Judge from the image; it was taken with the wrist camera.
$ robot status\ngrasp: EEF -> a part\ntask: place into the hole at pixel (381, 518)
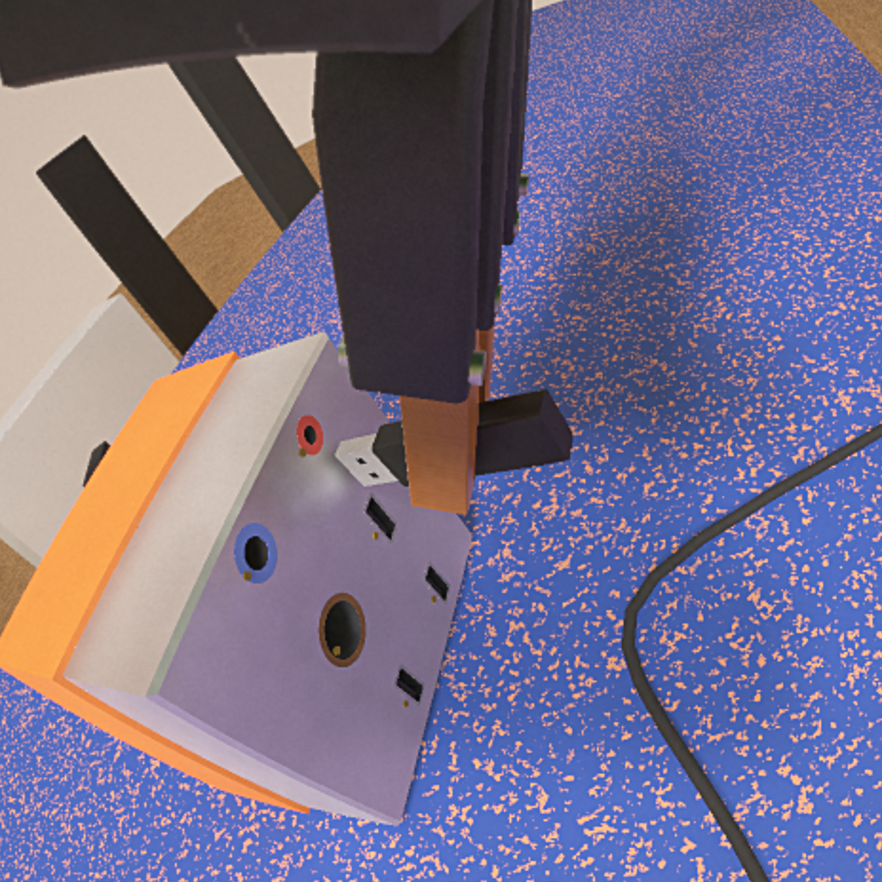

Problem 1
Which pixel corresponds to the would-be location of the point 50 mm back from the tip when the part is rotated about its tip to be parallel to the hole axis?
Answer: (553, 431)
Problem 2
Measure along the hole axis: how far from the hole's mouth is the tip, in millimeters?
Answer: 1.8 mm
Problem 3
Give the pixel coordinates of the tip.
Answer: (352, 464)
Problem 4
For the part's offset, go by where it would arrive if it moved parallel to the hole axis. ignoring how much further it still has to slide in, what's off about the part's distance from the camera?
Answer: it's too close
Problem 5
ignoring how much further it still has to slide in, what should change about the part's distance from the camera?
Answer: make it farther
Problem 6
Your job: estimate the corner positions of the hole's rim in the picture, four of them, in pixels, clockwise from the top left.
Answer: (371, 495), (395, 525), (390, 540), (365, 511)
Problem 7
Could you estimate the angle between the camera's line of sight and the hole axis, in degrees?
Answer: 55 degrees
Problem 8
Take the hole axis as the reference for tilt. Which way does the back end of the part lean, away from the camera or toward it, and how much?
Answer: Toward the camera, 4 degrees.
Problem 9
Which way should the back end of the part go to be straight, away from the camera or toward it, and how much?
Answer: Away from the camera, 4 degrees.
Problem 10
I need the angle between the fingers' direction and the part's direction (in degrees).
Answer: 60 degrees
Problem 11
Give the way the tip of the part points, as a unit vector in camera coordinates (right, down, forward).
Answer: [-0.84, 0.15, 0.53]
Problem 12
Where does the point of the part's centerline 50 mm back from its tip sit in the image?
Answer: (546, 427)
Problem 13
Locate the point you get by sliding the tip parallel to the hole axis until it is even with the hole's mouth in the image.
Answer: (346, 465)
